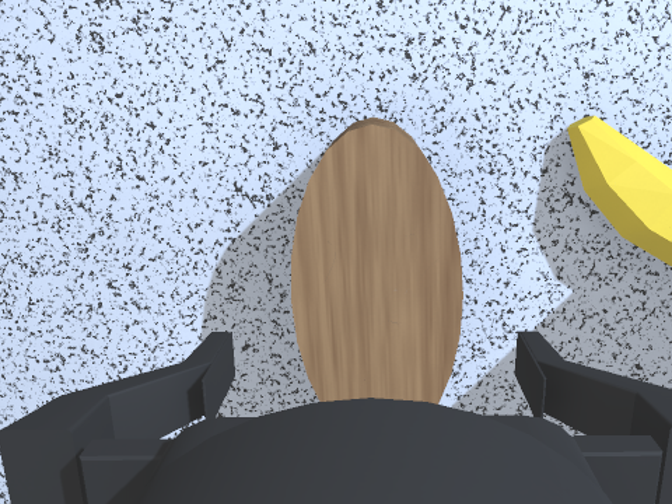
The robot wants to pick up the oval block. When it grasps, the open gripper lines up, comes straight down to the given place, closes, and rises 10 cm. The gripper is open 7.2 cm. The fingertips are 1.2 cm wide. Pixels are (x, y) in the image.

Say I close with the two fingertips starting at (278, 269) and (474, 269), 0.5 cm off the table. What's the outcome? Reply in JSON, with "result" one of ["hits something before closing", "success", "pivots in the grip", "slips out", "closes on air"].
{"result": "success"}
